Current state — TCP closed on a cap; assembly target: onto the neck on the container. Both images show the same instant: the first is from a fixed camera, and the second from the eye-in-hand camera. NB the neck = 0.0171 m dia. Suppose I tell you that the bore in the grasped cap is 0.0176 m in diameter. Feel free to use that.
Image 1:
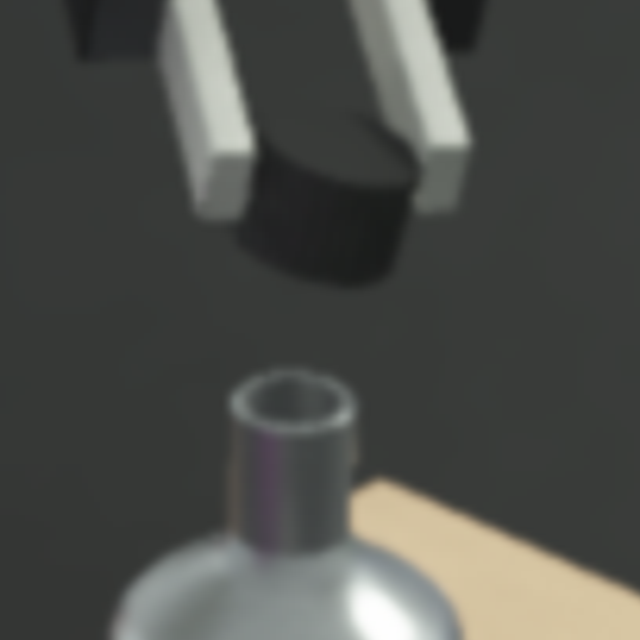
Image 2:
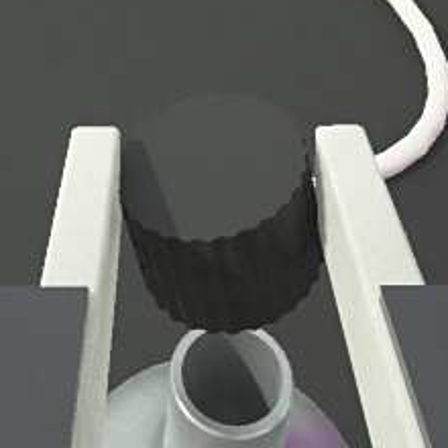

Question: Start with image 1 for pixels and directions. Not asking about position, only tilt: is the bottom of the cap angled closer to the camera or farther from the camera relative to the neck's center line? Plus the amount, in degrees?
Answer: 0°

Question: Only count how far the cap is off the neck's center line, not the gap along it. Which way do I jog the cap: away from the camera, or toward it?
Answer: away

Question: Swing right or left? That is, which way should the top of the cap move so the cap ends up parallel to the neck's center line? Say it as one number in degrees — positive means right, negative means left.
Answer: -14

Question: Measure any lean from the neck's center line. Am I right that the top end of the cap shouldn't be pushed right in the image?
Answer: Yes
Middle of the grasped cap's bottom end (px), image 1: [310, 244]
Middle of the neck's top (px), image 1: [293, 400]
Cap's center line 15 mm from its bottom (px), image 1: [340, 148]
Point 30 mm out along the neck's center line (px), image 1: [297, 206]
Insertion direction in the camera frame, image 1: [-0.01, 0.91, 0.41]
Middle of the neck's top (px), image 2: [232, 374]
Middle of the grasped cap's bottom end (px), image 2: [231, 251]
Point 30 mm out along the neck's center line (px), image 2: [249, 232]
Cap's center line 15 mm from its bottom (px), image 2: [210, 165]
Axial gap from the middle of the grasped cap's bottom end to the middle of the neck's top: 25 mm
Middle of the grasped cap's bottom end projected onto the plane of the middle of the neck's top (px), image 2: [218, 365]
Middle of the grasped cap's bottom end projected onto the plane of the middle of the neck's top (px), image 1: [307, 403]

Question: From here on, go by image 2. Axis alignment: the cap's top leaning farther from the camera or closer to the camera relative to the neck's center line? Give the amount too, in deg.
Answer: Farther, 1°
